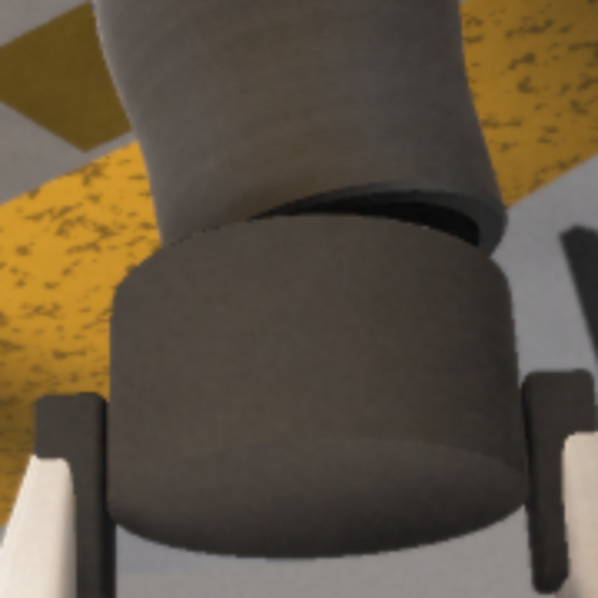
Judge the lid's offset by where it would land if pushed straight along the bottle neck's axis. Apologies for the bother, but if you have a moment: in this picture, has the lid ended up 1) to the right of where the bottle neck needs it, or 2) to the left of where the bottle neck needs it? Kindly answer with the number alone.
2
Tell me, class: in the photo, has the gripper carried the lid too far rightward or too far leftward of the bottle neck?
It has carried it too far leftward.
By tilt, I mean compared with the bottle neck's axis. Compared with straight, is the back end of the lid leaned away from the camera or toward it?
Toward the camera
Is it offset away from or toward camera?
Toward
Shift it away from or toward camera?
Away
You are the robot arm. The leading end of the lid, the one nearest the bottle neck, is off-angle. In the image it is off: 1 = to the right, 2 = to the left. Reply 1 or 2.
1
